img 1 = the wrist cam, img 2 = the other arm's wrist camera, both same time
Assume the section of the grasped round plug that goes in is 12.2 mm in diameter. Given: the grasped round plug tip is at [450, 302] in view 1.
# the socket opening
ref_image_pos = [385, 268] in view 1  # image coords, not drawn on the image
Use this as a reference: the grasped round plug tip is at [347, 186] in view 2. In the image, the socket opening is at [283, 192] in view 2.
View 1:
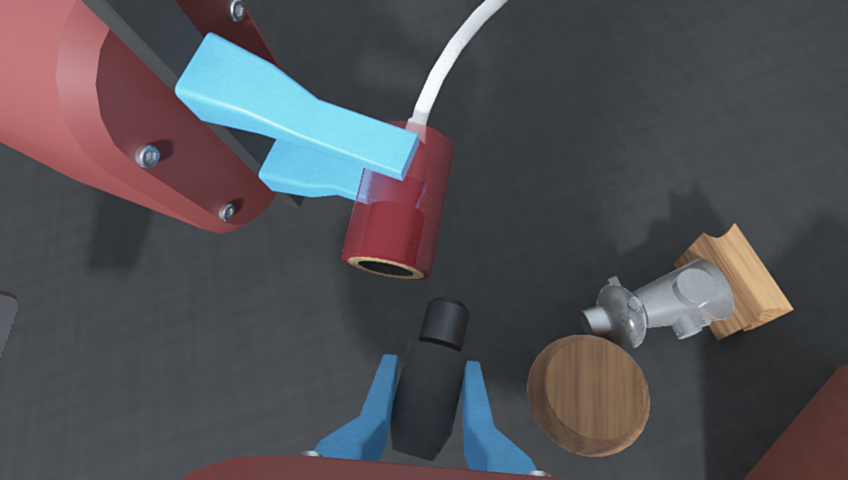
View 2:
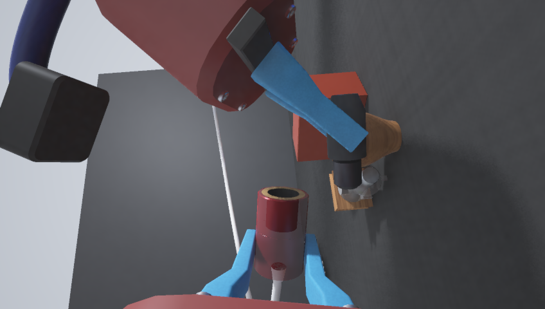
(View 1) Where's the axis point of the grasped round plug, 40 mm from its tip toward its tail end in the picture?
[413, 453]
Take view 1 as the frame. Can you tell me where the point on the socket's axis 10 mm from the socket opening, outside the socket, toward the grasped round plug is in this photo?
[376, 312]
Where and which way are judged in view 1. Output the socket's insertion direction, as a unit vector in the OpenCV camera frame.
[0.18, -0.94, 0.27]
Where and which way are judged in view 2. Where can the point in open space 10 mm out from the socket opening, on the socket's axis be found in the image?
[284, 168]
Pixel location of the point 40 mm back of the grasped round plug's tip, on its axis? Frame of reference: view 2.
[344, 95]
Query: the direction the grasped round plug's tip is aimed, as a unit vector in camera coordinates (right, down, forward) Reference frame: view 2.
[0.09, 0.97, 0.21]
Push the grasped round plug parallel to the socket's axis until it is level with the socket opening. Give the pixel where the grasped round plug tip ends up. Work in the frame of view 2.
[347, 188]
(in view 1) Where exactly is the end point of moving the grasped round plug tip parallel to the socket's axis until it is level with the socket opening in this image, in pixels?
[450, 299]
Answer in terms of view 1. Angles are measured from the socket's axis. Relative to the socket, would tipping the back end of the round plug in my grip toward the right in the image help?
Yes
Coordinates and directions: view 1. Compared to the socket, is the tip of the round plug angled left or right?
Right.
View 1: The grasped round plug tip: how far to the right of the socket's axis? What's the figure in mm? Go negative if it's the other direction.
17.6
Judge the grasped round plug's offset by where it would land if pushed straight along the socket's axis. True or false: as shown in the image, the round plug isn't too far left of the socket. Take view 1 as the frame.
True
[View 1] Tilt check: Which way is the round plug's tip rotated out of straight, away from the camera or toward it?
The tip is rotated 8° away from the camera.
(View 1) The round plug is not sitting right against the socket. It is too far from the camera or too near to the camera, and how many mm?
Too far from the camera, by 26.8 mm.
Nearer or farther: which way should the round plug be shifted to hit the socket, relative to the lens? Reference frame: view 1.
Nearer
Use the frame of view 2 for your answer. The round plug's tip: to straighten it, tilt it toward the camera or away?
Toward, by 5°.
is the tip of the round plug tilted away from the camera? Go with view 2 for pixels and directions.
yes
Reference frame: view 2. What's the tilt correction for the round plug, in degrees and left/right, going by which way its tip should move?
8° left
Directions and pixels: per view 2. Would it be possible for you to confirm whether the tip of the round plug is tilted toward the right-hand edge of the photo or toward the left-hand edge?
It is tilted toward the right-hand edge.
